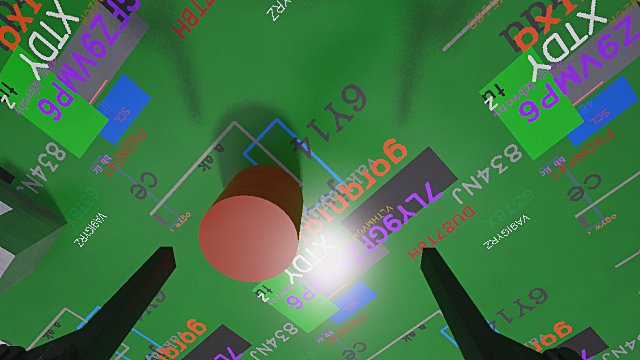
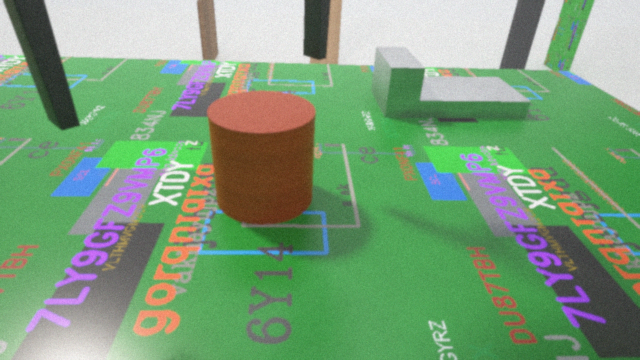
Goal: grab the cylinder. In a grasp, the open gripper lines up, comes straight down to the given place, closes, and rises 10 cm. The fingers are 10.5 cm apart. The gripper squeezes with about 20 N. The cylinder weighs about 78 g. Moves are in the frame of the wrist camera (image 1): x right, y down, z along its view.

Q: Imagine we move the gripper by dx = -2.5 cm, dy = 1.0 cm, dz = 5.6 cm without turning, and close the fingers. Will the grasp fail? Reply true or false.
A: true

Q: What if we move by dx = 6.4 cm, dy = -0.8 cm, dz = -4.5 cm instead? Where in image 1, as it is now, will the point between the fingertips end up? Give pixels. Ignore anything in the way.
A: (515, 269)

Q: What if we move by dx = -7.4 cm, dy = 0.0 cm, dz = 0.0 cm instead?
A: (124, 257)
